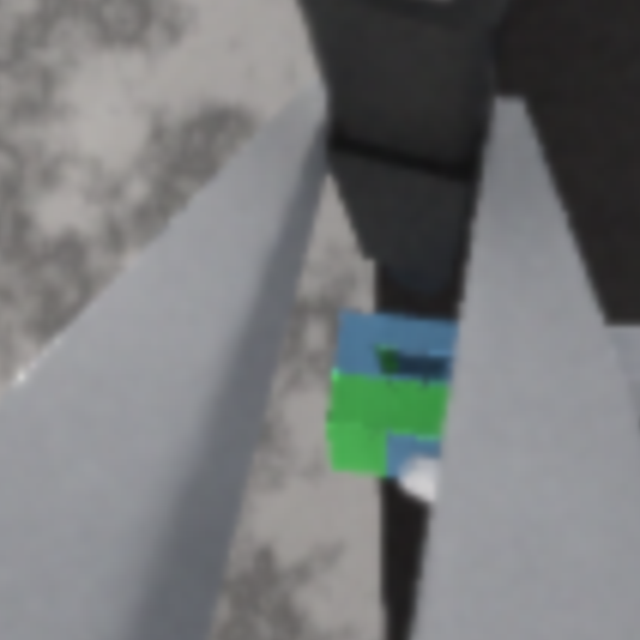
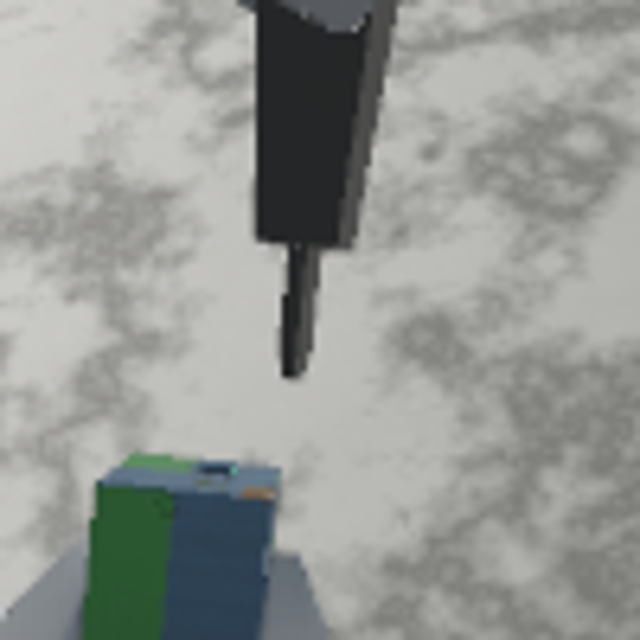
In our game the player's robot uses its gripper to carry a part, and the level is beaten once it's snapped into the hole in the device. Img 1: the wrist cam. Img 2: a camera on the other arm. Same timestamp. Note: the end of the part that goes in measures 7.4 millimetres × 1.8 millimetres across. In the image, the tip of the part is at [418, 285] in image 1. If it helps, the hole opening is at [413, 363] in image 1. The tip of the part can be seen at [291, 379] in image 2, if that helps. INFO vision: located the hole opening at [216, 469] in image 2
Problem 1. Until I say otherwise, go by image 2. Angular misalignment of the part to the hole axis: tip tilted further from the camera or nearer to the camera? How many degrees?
Nearer, 1°

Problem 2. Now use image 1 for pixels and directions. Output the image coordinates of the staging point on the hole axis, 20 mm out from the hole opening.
[413, 291]

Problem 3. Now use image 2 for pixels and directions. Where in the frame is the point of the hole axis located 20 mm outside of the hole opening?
[238, 240]

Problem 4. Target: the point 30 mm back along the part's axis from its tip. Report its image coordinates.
[325, 37]

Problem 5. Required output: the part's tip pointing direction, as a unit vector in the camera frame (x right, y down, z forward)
[-0.10, 0.99, 0.13]

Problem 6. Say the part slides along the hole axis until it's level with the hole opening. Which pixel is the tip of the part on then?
[282, 475]

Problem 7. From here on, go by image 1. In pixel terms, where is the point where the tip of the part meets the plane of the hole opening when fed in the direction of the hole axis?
[418, 315]

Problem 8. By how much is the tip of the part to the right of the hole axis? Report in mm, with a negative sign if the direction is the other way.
+0.6

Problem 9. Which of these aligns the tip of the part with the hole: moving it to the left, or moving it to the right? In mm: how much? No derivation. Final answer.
Left, 0.6 mm
